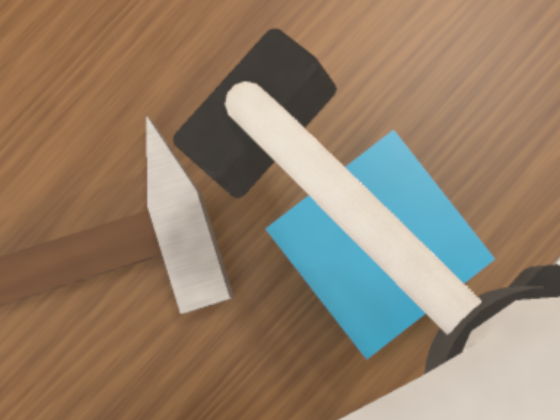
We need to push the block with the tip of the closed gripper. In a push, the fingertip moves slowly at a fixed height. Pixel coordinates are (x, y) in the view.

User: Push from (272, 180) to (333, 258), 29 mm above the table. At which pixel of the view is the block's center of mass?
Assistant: (377, 246)

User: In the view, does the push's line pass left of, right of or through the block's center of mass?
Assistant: Left of it

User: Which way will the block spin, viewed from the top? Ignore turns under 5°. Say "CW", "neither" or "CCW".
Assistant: CCW
